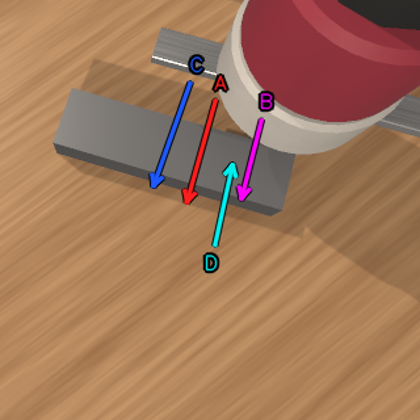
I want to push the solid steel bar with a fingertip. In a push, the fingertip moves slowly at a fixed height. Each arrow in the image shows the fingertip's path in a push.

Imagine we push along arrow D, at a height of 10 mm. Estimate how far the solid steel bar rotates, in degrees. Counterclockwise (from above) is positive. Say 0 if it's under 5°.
20
